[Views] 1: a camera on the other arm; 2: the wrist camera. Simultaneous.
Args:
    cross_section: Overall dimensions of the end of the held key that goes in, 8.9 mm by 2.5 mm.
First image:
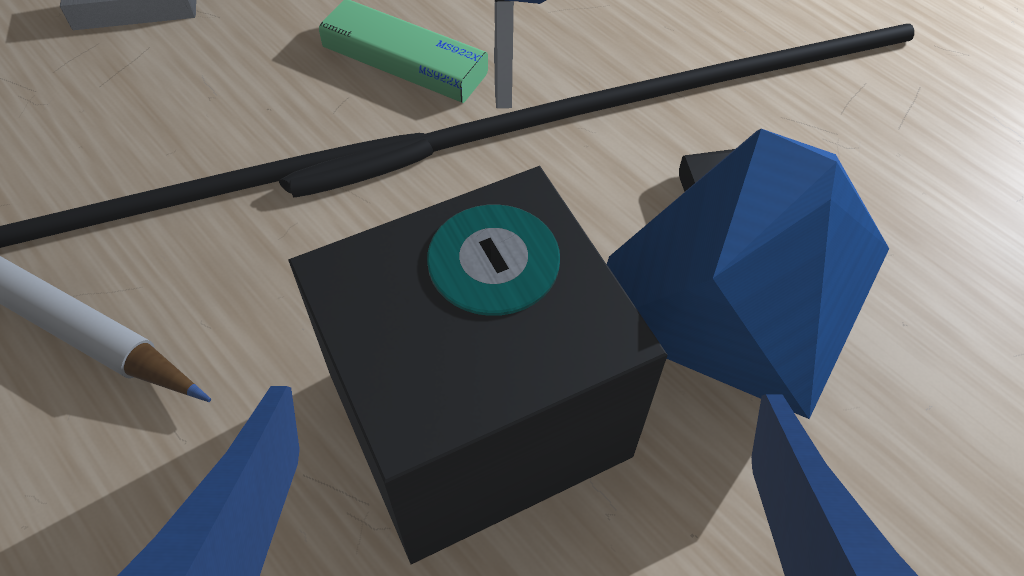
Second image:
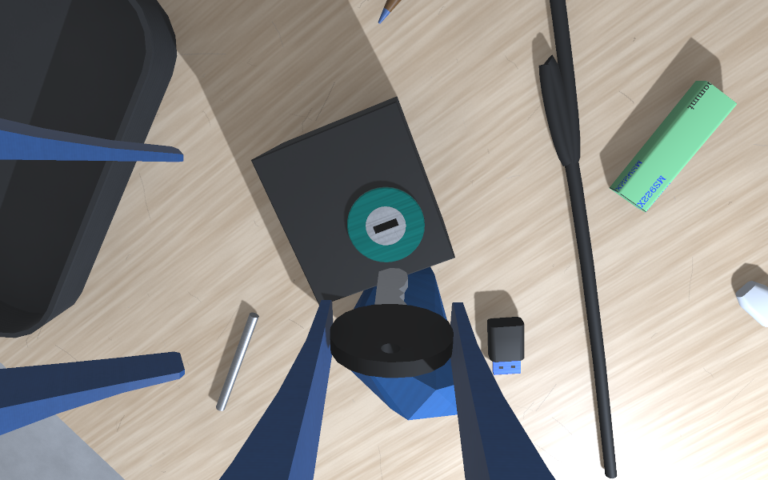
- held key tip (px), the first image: (502, 102)
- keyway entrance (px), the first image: (493, 255)
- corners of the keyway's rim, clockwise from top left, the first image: (478, 242), (490, 237), (509, 268), (497, 273)
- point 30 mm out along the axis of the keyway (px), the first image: (492, 162)
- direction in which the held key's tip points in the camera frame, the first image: [-0.01, 0.54, 0.84]
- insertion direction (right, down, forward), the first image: [-0.01, 0.55, 0.84]
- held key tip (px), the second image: (394, 272)
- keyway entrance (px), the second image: (385, 226)
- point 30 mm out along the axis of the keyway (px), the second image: (383, 251)
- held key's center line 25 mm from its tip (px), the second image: (392, 308)
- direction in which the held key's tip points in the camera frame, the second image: [0.04, -0.30, 0.95]
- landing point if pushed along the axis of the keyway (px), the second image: (395, 231)
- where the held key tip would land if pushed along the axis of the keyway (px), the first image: (502, 241)
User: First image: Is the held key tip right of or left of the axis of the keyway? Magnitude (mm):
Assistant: 2 mm right
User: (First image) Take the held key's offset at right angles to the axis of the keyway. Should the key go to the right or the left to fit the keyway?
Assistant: It should go to the left.
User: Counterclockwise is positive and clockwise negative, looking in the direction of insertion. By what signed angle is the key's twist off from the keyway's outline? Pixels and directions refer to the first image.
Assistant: -22°
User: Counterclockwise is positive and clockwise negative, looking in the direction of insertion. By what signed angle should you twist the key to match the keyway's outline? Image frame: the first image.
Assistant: +22°
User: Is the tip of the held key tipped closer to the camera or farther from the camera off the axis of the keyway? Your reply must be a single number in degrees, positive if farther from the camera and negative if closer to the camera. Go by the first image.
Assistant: 0
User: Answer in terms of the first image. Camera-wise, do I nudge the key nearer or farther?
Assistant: nearer
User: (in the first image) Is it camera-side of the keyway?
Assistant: No.
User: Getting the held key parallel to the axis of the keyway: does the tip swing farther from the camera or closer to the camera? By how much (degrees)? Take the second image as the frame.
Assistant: 0 deg
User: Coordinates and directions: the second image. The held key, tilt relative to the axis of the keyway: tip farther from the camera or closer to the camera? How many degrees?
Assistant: 0 deg
